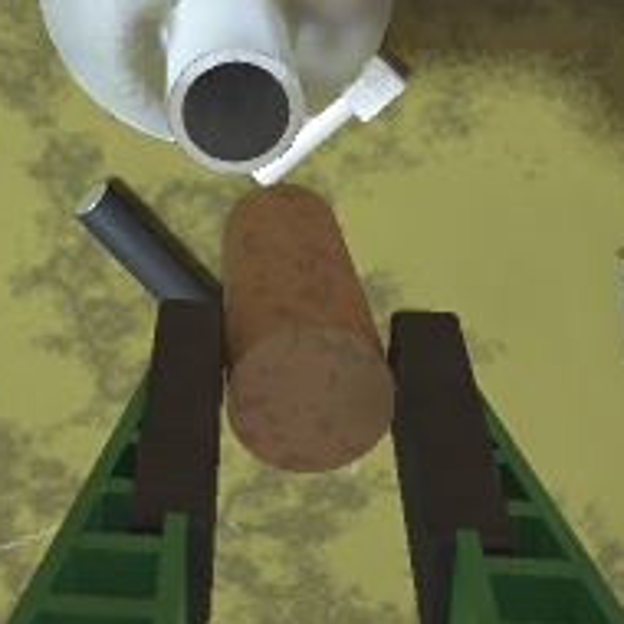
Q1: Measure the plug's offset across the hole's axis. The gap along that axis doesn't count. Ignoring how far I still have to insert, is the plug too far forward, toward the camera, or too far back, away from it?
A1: It's too far back.

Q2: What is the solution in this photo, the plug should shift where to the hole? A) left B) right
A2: A

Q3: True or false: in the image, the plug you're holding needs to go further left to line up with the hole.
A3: True

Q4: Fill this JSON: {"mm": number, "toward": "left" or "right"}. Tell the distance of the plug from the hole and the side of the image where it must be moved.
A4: {"mm": 3, "toward": "left"}
